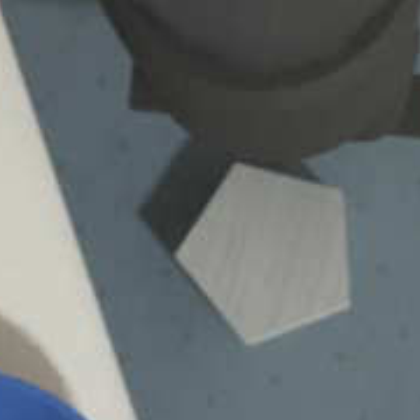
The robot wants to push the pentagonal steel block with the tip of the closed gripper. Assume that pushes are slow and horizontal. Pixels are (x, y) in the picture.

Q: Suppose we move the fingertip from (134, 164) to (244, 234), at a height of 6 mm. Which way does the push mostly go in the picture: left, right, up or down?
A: right

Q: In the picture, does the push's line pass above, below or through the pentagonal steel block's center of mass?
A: Through it

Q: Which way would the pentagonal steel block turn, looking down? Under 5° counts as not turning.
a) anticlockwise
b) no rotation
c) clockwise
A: b
